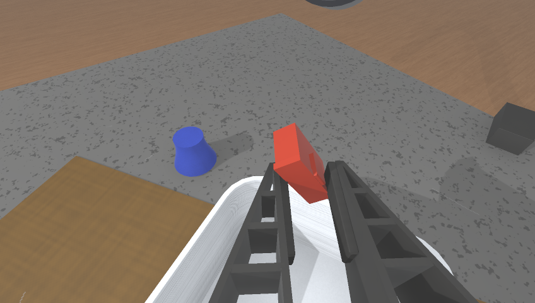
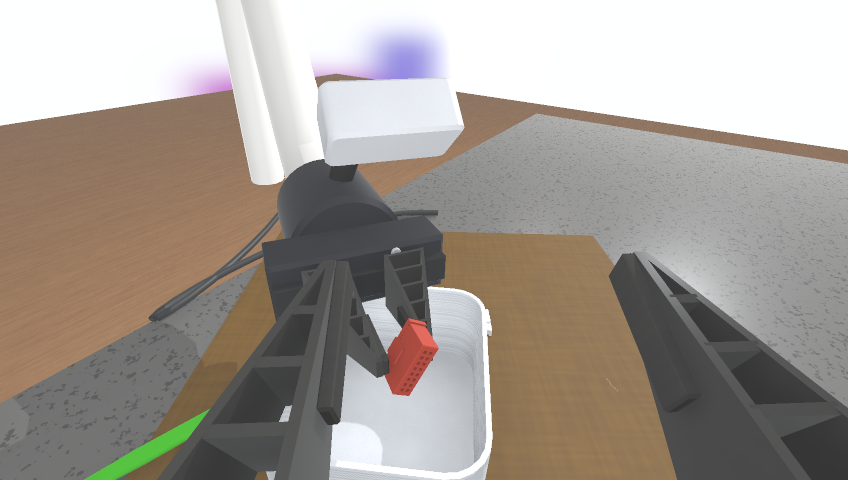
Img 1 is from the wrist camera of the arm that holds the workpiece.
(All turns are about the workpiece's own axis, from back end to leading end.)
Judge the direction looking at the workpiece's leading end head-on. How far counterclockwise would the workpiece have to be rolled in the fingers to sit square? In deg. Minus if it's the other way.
+31
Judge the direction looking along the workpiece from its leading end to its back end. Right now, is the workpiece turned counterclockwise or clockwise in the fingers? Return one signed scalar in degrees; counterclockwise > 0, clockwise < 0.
-31
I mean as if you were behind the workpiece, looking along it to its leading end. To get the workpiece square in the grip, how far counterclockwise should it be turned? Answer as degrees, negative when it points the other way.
-31
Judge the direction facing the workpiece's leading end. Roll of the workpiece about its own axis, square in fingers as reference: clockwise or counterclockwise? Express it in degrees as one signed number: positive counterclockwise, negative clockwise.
-31
